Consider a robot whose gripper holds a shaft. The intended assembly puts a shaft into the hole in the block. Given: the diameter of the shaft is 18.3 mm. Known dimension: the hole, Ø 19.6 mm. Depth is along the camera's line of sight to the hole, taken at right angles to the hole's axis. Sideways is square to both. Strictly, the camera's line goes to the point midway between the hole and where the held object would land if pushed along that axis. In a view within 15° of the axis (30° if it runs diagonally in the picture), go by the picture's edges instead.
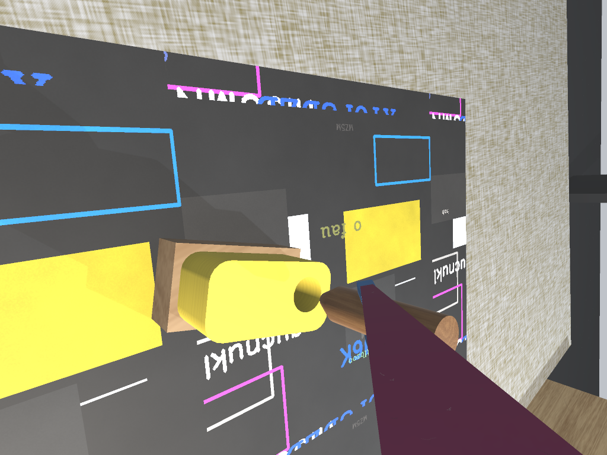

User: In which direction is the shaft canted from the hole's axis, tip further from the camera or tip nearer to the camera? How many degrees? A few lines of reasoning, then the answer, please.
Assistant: If it were straight, the shaft would be seen about 44° from end-on
It's seen about 44° from end-on
Its tail end leans 44 - 44 = 0°
Answer: 0°
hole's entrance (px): [307, 294]
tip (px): [324, 299]
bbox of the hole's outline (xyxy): [293, 277, 321, 312]
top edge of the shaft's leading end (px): [326, 292]
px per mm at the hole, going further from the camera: 1.4
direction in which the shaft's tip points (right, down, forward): [-0.62, -0.07, 0.78]
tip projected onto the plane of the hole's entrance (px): [307, 293]
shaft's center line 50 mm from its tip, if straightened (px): [406, 326]
